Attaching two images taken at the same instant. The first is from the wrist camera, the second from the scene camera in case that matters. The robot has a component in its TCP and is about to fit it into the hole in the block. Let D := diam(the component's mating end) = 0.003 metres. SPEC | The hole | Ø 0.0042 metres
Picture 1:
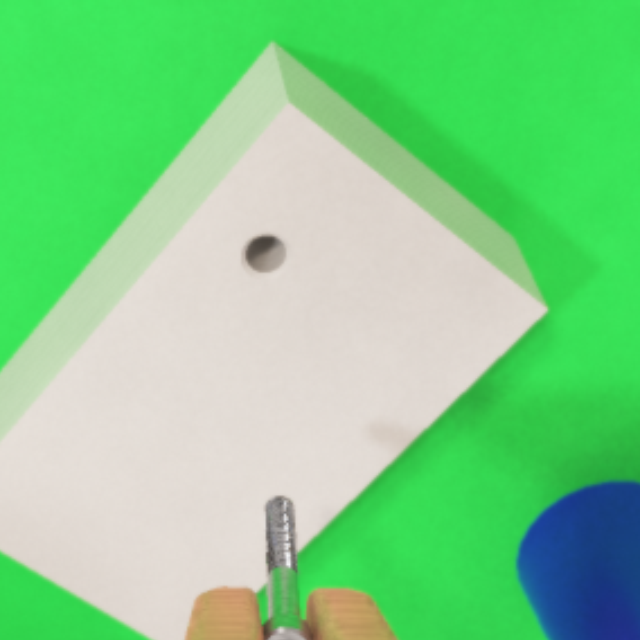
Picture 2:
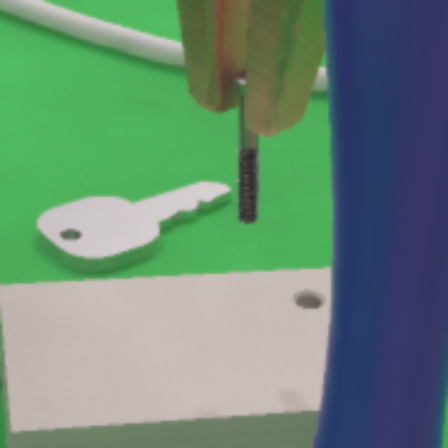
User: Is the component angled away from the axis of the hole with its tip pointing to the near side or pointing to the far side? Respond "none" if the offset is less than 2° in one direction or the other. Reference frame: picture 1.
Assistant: none

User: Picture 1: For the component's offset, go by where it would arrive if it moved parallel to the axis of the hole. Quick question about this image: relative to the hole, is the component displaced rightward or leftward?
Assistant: It's displaced leftward.

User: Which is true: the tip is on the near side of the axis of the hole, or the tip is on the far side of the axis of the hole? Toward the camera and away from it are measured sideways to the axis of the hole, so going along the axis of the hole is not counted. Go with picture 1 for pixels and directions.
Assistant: far side

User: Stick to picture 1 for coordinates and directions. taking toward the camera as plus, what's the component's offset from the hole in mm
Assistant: -16.3 mm

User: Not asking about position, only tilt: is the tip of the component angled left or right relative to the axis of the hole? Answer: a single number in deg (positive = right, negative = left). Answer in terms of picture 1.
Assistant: 3.7

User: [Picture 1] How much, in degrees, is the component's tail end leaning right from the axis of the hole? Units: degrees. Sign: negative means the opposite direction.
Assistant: -3.7

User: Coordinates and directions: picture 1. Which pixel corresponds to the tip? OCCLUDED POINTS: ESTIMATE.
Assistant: (279,507)

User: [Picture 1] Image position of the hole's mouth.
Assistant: (266,256)

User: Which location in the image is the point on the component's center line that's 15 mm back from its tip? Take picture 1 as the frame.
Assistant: (283,601)

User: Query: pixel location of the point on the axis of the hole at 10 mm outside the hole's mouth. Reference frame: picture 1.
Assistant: (275,302)

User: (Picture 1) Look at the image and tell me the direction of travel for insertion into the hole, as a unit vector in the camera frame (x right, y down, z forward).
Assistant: [-0.03, -0.62, 0.78]

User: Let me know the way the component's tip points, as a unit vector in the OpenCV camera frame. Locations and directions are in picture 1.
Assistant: [0.03, -0.62, 0.78]

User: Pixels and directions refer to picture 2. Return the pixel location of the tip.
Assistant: (247,219)

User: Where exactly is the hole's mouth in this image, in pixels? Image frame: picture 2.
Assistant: (309,299)

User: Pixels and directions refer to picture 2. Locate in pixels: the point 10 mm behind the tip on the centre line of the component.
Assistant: (248,155)

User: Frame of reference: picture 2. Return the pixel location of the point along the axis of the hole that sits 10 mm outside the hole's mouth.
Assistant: (314,244)

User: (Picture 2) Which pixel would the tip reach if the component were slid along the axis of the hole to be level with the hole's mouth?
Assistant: (239,342)

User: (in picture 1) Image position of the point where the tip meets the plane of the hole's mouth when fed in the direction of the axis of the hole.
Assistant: (261,396)
